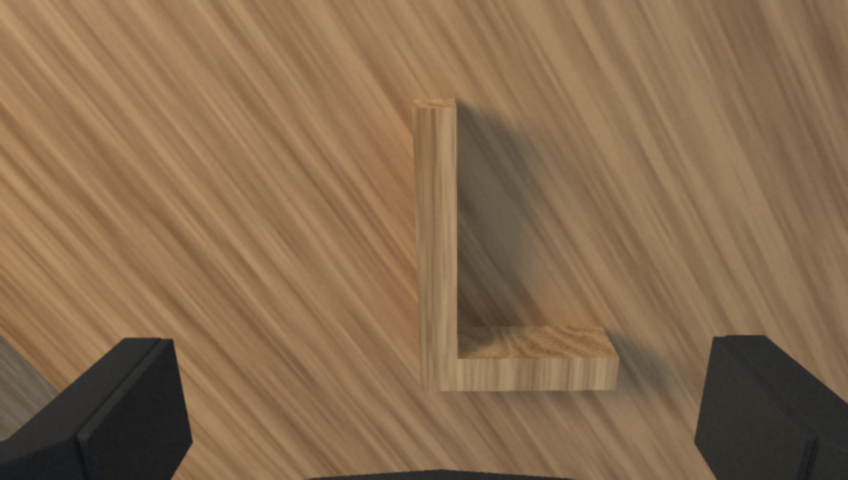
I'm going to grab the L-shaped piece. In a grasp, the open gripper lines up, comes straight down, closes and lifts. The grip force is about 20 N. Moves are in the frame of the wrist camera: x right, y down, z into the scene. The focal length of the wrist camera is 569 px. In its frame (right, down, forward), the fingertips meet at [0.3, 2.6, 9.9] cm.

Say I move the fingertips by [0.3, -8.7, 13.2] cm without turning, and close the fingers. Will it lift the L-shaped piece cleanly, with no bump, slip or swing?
Yes

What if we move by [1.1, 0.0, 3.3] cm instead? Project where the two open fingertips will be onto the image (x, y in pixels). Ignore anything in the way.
[289, 353] and [678, 352]
